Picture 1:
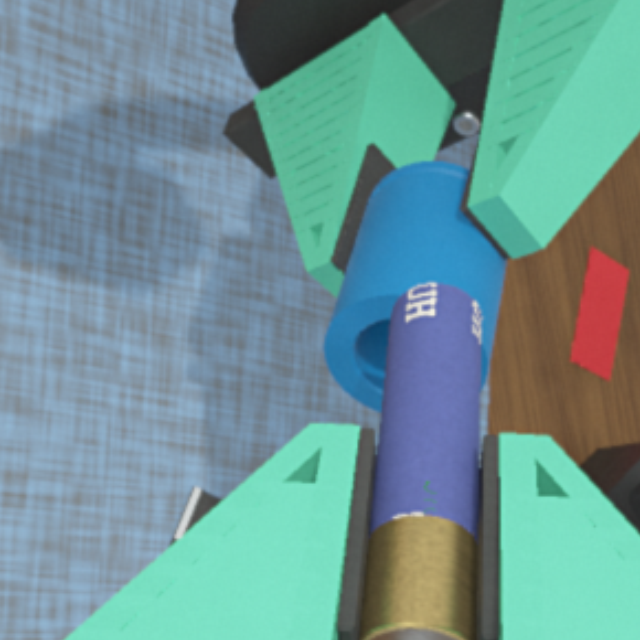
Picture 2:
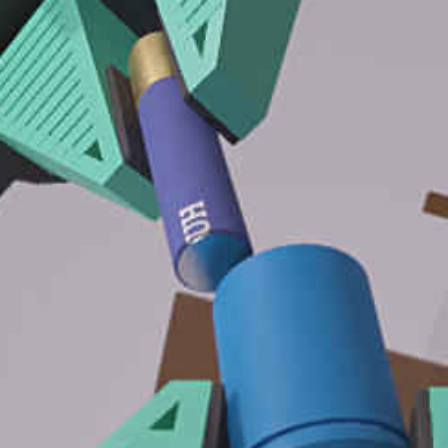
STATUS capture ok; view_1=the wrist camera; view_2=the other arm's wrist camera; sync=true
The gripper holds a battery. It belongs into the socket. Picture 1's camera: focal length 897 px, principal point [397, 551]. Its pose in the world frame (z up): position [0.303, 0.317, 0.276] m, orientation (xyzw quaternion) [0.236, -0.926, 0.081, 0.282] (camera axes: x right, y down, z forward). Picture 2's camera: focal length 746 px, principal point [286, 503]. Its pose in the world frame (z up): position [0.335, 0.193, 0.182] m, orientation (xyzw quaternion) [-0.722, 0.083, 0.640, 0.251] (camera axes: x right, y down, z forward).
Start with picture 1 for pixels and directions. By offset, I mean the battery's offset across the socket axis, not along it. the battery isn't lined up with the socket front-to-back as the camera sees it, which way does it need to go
back, away from the camera
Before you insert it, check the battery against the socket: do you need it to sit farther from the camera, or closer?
Farther
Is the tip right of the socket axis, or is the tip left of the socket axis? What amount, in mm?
right, 2.5 mm
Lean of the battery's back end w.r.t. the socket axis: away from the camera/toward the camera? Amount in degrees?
toward, 1 degree
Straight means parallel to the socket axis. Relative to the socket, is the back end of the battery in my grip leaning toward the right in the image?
Yes
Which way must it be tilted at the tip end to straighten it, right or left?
right
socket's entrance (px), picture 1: [405, 361]
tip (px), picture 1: [436, 318]
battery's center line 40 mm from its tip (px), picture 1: [418, 616]
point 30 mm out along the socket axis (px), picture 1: [358, 554]
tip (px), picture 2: [214, 264]
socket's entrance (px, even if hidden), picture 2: [291, 302]
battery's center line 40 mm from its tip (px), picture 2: [165, 80]
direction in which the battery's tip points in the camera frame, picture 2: [0.23, 0.85, -0.47]
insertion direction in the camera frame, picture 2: [0.14, 0.90, -0.42]
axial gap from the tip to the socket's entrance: 2.9 mm
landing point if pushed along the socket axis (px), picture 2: [217, 281]
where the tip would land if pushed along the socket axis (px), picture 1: [439, 301]
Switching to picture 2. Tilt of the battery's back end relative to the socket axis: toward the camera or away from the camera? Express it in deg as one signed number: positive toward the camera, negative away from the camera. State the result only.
-3
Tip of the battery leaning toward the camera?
Yes
